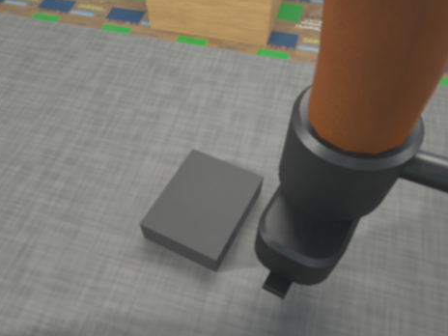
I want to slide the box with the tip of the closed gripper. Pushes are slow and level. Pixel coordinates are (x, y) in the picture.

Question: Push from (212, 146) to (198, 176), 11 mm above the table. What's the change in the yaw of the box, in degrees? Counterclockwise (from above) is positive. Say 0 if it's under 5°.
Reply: 9
